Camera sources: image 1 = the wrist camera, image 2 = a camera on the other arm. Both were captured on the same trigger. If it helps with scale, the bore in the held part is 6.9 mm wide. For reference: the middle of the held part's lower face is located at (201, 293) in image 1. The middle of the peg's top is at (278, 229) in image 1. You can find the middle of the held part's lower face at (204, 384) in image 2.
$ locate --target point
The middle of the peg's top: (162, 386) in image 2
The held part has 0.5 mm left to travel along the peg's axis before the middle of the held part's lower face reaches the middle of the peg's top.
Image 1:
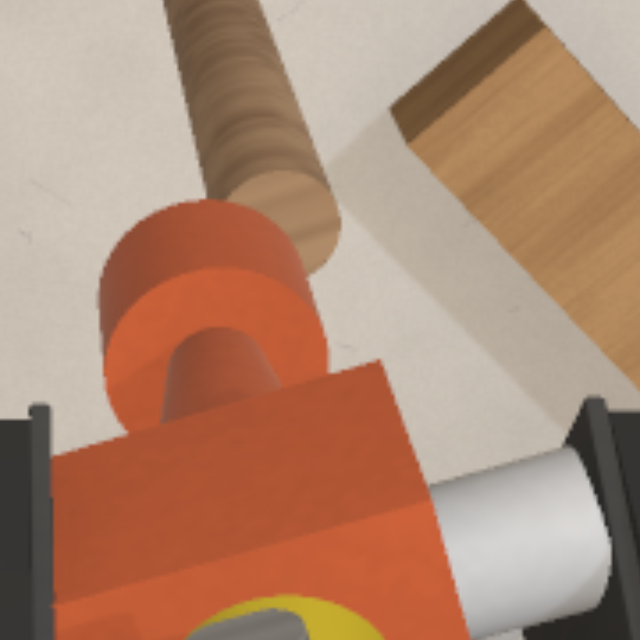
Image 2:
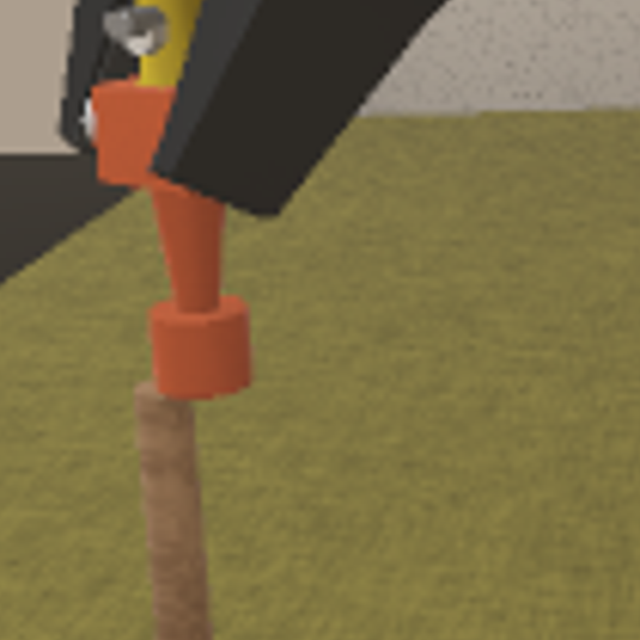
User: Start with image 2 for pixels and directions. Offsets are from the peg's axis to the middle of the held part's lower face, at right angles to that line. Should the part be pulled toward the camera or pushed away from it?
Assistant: pushed
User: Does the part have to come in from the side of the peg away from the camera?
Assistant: No
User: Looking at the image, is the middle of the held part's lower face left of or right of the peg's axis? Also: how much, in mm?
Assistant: right, 4.6 mm
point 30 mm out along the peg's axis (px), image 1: (376, 557)
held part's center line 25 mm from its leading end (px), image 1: (254, 565)
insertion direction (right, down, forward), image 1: [0.00, -0.50, 0.87]
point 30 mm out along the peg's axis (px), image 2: (138, 115)
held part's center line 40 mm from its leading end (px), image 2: (173, 15)
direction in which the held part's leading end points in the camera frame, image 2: [0.08, 0.98, 0.17]
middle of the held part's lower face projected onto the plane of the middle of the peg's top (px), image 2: (205, 389)
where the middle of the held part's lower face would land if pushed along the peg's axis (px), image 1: (200, 289)
